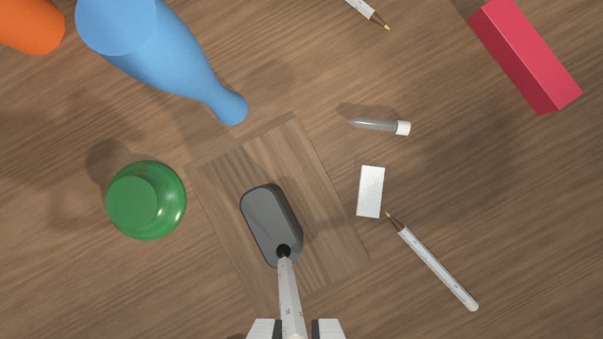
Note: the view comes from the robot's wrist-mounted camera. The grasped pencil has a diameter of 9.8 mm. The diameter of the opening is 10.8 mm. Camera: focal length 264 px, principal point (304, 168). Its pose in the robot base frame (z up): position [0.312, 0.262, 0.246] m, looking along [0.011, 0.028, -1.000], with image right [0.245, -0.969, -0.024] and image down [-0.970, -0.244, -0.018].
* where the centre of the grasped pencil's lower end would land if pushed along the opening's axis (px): (284, 251)
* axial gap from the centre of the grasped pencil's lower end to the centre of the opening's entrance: 6.1 mm
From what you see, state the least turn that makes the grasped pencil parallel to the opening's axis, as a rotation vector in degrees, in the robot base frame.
[-8, -2, 0]
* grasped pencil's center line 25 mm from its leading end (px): (284, 266)
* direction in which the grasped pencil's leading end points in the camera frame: [-0.12, 0.03, 0.99]
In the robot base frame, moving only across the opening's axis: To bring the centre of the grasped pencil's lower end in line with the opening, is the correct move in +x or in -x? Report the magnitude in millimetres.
+x, 0.2 mm
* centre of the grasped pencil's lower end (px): (283, 254)
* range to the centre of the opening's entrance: 20.5 cm
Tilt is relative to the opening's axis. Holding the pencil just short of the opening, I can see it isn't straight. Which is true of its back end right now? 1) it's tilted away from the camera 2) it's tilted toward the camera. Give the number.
2
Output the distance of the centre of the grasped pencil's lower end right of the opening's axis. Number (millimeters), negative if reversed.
+0.8
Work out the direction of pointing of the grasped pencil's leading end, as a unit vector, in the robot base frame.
[-0.04, 0.13, -0.99]
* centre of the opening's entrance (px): (283, 251)
